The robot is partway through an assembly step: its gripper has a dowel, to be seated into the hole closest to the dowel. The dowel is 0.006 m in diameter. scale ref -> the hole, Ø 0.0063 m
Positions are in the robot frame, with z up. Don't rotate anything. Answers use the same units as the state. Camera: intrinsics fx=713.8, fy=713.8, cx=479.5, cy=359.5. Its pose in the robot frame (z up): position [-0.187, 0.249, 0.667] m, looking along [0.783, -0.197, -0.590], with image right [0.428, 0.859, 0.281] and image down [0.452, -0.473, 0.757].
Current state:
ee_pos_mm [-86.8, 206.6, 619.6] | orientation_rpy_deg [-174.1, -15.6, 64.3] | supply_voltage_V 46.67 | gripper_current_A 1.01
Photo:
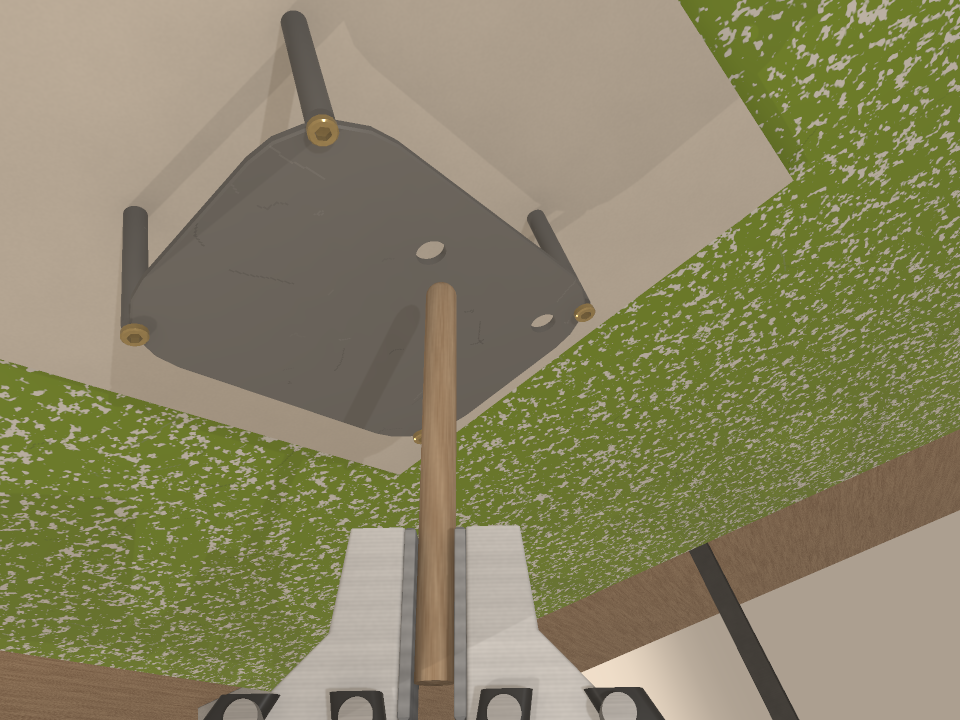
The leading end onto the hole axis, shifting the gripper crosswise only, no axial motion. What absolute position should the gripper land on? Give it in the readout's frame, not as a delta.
[-87.9, 207.2, 619.6]
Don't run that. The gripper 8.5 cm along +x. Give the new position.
[-1.8, 206.6, 619.6]
